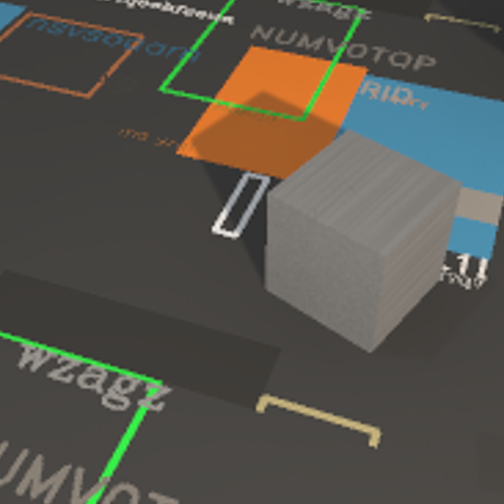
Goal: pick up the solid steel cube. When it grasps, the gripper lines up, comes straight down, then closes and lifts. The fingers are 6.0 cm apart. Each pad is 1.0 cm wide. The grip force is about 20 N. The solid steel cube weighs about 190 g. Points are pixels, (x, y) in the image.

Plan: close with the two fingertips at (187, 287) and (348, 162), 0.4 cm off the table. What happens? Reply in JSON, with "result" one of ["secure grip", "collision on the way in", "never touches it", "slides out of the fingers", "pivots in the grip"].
{"result": "never touches it"}
